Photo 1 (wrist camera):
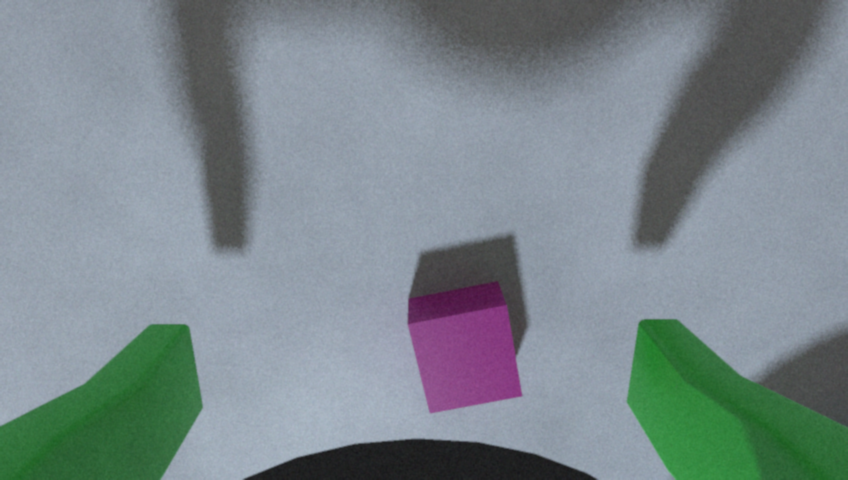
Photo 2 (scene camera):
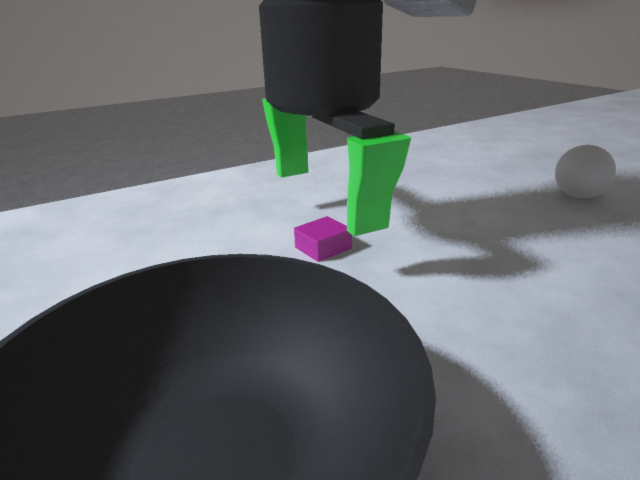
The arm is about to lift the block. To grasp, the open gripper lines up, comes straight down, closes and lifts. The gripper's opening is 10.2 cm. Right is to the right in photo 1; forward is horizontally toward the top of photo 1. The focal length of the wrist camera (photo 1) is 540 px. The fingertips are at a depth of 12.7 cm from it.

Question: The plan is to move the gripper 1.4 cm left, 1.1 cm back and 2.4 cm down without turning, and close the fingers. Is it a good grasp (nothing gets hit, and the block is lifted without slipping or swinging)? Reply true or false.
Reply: true
